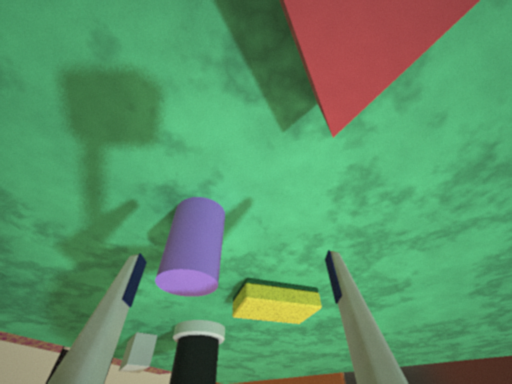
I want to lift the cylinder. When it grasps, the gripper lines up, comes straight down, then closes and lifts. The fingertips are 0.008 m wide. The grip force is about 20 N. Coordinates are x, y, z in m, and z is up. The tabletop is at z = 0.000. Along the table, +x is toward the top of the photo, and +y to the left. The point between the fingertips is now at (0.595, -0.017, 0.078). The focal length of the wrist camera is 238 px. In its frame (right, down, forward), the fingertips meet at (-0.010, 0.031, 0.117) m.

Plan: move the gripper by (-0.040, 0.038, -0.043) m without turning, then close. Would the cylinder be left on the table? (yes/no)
yes

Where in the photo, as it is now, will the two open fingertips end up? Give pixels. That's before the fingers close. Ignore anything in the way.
(129, 234) and (250, 232)

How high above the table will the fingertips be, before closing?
0.035 m

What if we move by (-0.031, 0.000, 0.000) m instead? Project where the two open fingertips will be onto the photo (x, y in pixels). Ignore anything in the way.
(162, 285) and (315, 283)

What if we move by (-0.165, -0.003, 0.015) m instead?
(200, 365) and (296, 363)

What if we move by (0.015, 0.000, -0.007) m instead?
(138, 226) and (329, 223)

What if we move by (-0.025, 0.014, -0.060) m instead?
(161, 203) and (282, 201)
